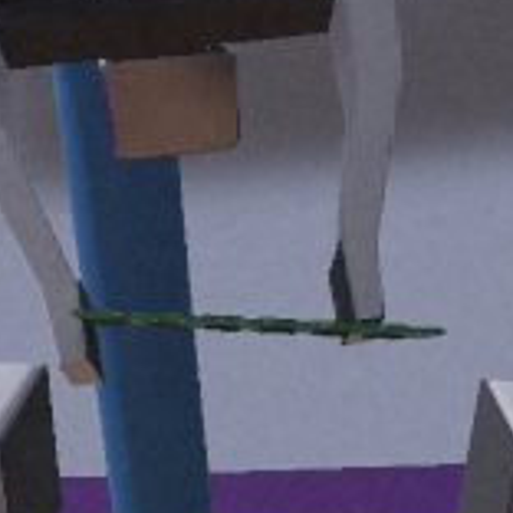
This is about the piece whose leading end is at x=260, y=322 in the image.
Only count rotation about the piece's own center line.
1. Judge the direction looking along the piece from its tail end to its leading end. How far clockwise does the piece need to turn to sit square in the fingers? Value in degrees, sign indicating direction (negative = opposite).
11

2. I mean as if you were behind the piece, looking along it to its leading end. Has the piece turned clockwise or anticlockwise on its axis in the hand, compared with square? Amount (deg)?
11° anticlockwise
